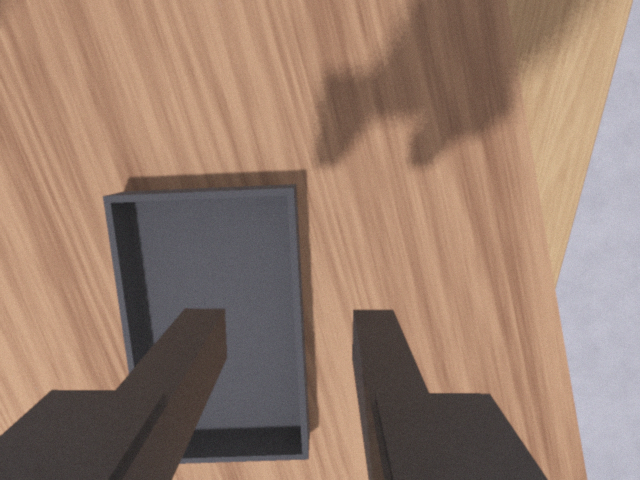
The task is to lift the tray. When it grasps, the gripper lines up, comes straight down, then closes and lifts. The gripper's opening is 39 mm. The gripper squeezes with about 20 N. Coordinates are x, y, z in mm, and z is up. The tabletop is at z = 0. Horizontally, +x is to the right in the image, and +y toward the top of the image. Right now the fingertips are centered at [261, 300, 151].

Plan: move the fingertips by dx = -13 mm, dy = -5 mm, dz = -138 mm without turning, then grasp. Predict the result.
It's held firmly, and lifts cleanly.

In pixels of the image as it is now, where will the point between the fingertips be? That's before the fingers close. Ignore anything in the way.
[285, 248]

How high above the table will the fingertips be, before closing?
14 mm

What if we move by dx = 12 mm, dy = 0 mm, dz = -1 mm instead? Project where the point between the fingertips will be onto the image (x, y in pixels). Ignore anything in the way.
[329, 331]

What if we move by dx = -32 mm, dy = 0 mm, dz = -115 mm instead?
[248, 248]

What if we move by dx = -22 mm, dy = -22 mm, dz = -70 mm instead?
[254, 313]

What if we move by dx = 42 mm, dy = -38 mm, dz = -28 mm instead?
[403, 394]
